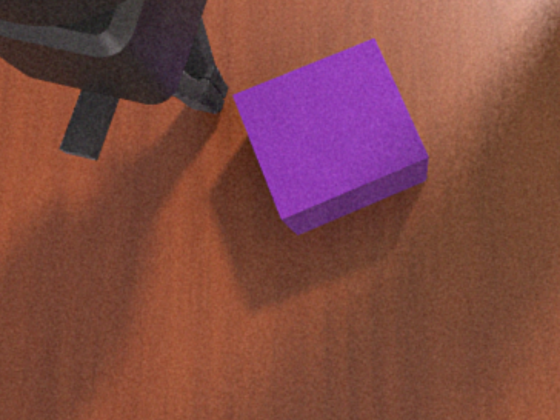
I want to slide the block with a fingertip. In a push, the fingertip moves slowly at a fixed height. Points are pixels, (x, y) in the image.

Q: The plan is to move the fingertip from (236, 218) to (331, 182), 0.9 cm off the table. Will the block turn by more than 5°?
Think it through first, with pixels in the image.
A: In the image, it goes mostly right.
The center of mass is at (334, 140). Projected to the push's height, it's at (337, 147).
The push's line passes below the center of mass.
Pushing right, below the center of mass, turns it counterclockwise.
Answer: Yes
